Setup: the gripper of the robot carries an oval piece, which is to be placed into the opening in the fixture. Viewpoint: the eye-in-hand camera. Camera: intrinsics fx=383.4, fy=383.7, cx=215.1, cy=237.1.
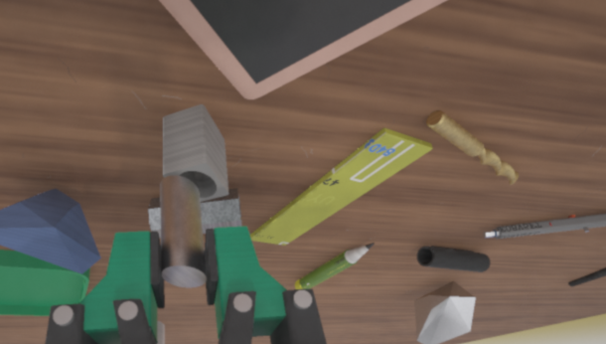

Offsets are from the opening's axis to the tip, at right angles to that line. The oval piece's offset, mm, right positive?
-5.8 mm

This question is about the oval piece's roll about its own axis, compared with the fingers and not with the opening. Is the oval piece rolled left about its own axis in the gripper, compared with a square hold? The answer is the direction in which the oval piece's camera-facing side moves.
Yes

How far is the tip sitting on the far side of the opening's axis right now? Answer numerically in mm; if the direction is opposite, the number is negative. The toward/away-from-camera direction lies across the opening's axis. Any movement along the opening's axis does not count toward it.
-0.5

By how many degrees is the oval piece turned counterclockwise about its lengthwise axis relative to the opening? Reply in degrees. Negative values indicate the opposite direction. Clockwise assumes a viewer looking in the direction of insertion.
0.2

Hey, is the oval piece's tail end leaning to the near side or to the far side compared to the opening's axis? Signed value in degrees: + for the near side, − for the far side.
4.9

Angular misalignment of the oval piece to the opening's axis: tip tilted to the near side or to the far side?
Far side

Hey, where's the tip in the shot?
[180, 190]

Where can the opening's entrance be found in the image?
[197, 185]

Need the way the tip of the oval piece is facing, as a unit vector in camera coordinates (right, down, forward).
[-0.09, -0.87, 0.48]

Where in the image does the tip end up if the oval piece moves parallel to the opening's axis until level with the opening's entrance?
[180, 184]

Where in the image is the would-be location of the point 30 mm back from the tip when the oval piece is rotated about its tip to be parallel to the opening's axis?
[181, 276]
